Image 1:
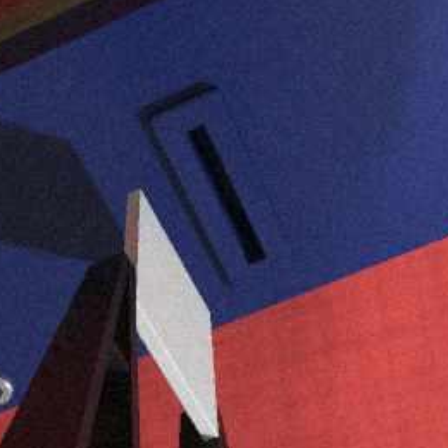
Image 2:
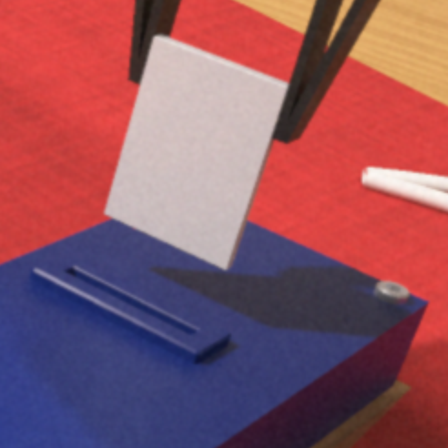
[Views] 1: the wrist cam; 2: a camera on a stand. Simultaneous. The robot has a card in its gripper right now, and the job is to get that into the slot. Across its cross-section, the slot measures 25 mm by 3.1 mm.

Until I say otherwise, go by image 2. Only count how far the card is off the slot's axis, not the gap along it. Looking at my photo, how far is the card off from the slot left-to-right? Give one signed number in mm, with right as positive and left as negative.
+2.8 mm

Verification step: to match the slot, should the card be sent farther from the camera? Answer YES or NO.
NO

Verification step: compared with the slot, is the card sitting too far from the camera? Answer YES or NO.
YES
